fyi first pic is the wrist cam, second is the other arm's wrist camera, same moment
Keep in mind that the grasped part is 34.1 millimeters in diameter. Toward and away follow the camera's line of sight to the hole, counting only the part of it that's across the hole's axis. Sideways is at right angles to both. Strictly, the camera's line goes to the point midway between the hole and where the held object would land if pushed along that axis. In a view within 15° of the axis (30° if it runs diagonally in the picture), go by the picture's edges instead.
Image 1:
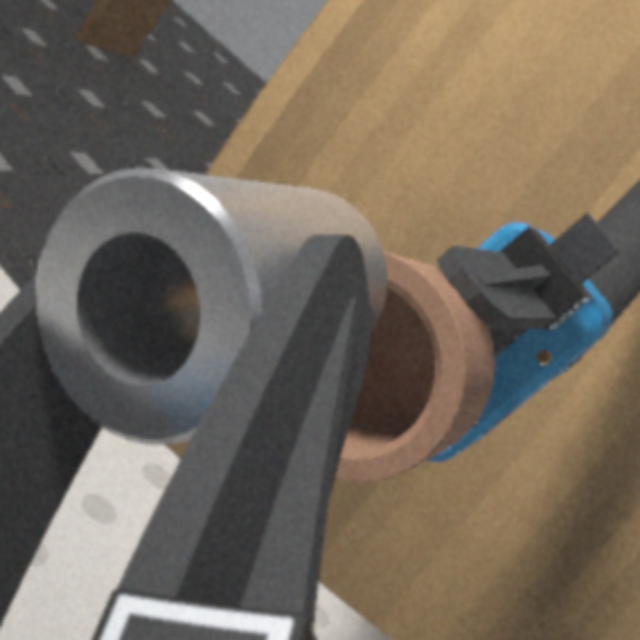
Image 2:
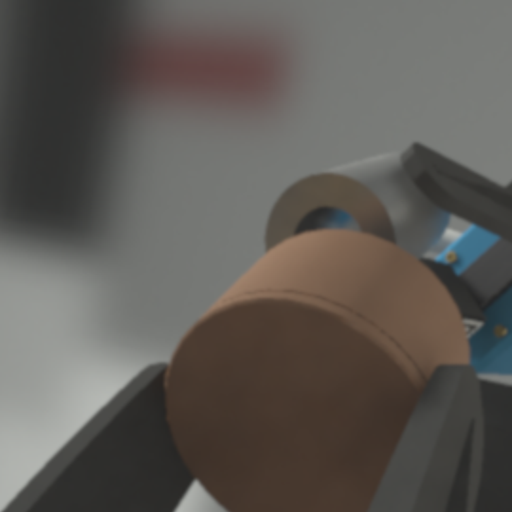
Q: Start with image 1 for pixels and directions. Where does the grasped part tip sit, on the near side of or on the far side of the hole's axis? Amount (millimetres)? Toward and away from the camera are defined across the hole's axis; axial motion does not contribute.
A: 1 mm to the far side
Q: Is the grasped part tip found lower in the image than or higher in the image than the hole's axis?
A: higher
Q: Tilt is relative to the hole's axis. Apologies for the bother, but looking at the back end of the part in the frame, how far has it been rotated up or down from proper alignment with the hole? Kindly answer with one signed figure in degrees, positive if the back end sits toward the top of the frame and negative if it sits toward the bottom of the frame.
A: -7.1°
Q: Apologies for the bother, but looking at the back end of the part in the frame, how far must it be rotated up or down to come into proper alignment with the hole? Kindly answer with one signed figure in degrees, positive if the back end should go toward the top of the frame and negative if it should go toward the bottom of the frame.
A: +7.1°
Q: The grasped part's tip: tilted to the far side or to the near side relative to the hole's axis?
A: far side
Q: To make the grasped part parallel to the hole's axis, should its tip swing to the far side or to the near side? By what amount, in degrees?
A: 4.7° to the near side
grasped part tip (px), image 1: (303, 277)
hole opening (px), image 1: (351, 365)
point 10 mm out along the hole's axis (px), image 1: (334, 367)
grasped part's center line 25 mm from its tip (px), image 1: (253, 287)
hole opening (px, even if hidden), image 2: (347, 349)
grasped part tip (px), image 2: (328, 245)
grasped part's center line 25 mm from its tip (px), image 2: (362, 226)
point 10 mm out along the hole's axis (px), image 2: (360, 327)
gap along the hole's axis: 26 mm
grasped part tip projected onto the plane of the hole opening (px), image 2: (287, 290)
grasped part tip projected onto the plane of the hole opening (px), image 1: (350, 284)
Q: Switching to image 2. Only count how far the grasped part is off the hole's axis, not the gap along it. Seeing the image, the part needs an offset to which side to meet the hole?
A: The right
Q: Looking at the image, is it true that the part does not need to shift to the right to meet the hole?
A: No
